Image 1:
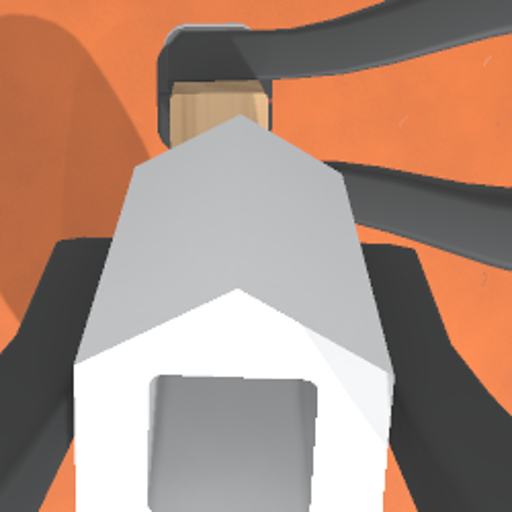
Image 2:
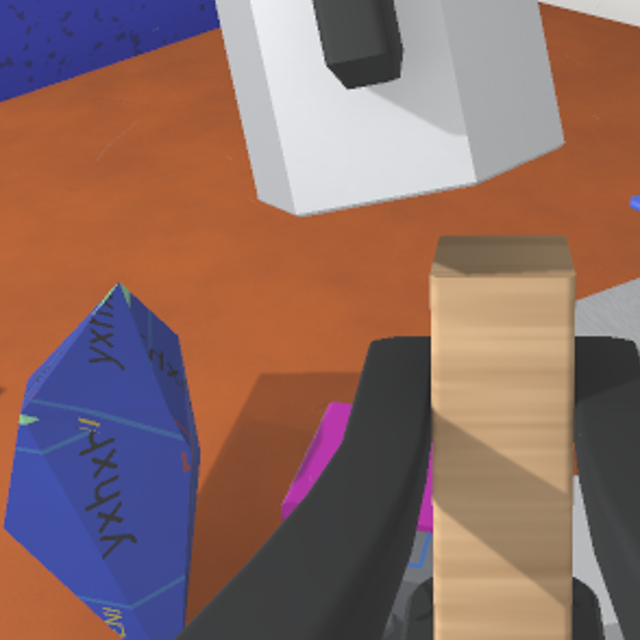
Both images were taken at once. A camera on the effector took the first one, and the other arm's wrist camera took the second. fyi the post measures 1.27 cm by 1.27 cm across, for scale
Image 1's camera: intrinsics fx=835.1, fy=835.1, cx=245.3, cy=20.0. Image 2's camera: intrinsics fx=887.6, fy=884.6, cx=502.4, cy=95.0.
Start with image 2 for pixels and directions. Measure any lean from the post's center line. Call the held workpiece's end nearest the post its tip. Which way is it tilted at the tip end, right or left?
right
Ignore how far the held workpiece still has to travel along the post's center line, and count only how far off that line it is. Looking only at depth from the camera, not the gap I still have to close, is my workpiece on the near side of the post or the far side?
It's on the near side.
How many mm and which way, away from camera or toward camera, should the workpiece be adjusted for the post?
1.3 mm away from the camera.
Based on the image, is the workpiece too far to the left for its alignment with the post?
Yes
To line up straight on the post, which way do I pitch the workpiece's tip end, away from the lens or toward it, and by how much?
Away from the lens, 4°
